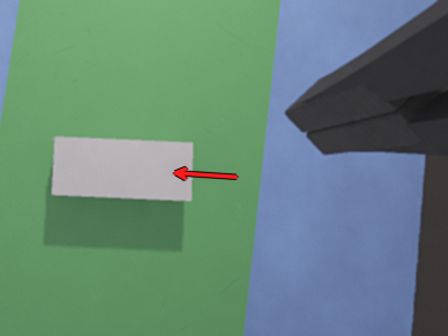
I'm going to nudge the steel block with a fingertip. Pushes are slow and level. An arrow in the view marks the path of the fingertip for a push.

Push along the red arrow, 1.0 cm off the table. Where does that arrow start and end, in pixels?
From (235, 176) to (176, 172)

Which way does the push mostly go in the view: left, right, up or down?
left

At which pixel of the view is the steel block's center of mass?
(121, 169)

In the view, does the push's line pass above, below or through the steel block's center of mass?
Through it

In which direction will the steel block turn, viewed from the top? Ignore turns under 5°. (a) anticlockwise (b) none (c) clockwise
b
